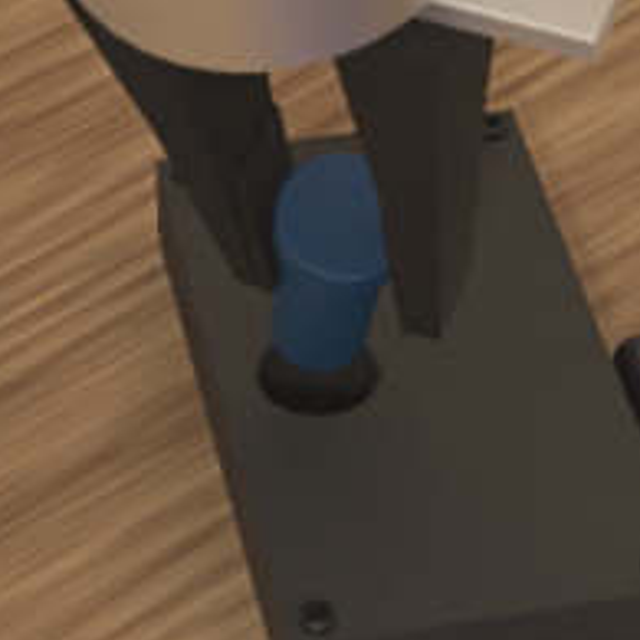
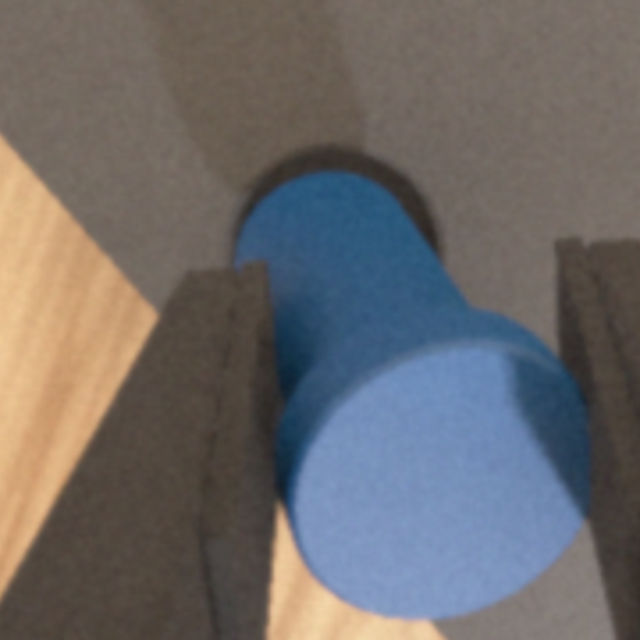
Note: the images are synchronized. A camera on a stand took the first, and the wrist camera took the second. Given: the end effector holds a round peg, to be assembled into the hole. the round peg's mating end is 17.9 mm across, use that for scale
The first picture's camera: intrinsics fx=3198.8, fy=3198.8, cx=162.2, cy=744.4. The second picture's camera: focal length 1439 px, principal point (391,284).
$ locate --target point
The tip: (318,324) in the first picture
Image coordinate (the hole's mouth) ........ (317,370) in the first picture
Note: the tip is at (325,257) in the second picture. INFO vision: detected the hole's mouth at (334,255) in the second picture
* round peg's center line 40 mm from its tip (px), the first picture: (344,221)
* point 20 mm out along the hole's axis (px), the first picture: (318,289)
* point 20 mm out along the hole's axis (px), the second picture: (325,286)
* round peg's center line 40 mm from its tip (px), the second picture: (442,473)
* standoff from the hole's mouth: 10.2 mm
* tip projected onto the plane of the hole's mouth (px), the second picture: (329,243)
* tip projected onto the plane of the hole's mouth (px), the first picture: (318,365)
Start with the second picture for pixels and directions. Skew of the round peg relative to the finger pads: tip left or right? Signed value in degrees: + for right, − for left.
-13.8
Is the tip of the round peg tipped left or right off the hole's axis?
left
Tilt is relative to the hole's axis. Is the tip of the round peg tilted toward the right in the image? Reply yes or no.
no
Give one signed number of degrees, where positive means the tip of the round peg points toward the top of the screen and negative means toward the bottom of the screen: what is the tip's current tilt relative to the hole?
15.6
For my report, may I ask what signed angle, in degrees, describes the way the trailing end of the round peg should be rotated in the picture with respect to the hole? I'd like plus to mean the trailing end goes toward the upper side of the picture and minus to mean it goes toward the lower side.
+15.6°
